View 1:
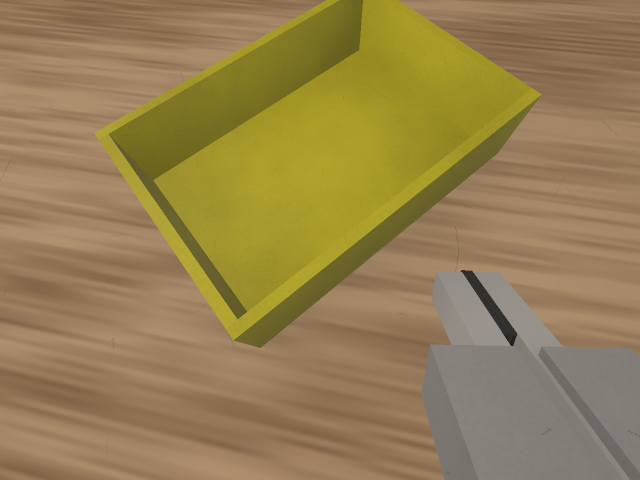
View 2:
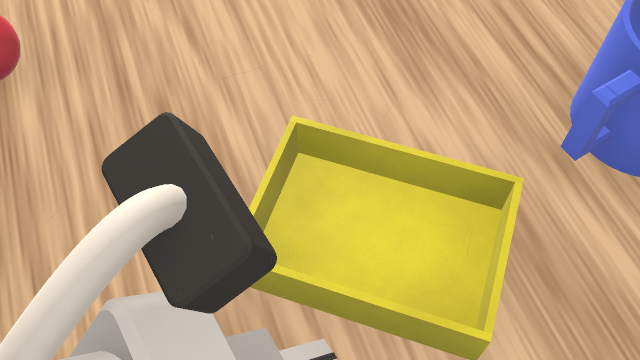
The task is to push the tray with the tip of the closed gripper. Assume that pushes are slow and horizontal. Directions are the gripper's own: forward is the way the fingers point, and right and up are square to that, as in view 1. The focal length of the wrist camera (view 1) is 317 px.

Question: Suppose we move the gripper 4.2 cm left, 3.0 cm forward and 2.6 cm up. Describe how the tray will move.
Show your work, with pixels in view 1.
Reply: The push goes from (463, 283) to (333, 179).
In view 1, it goes mostly left.
The center of mass is at (318, 152). Projected to the push's height, it's at (317, 136).
The push's line passes below the center of mass.
Pushing left, below the center of mass, turns it clockwise.
Answer: It slides, and turns clockwise by about 15° (seen from above).

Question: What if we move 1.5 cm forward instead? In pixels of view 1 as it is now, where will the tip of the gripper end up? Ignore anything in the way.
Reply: (447, 259)
